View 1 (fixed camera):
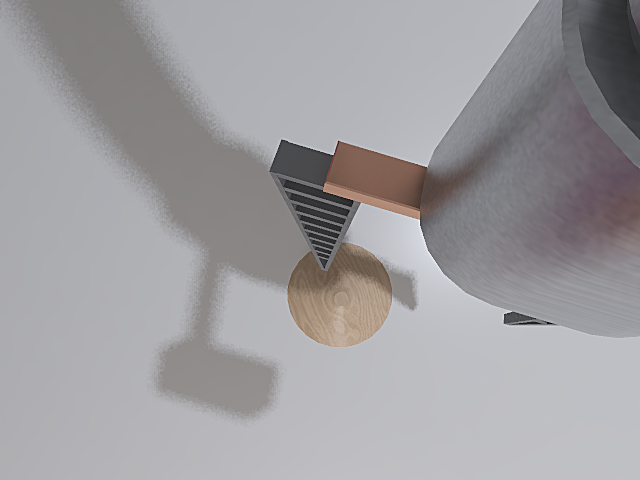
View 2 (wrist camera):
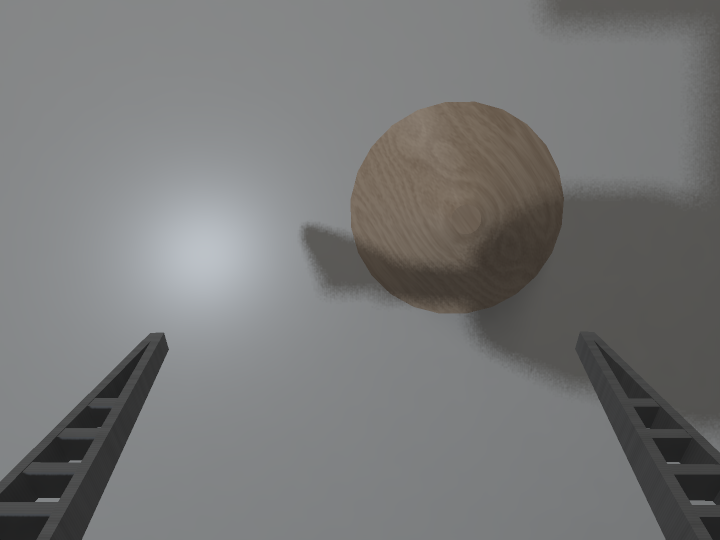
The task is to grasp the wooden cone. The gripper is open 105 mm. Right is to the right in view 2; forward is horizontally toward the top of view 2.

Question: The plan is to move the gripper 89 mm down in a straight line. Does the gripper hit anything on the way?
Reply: Yes.
